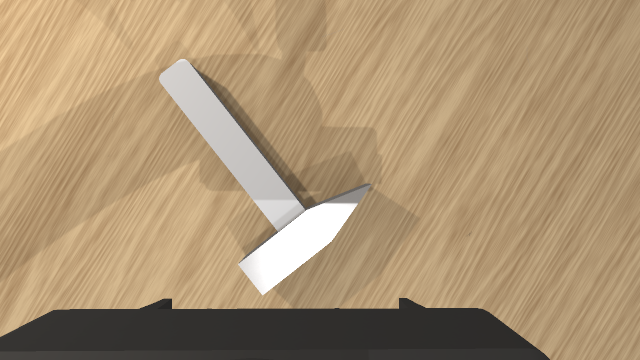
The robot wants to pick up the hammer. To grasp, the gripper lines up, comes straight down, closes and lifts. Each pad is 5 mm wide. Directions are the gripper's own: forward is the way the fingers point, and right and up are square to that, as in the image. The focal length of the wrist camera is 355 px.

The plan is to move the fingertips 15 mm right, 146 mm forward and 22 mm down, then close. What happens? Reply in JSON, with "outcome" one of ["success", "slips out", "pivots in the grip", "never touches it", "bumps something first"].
{"outcome": "bumps something first"}

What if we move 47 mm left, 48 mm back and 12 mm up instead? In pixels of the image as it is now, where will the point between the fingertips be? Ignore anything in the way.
(98, 322)

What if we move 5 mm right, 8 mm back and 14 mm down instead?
(298, 347)

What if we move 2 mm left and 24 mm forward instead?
(285, 285)

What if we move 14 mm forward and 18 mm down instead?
(288, 333)

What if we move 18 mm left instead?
(242, 303)

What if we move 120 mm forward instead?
(297, 247)

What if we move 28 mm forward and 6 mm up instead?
(290, 271)
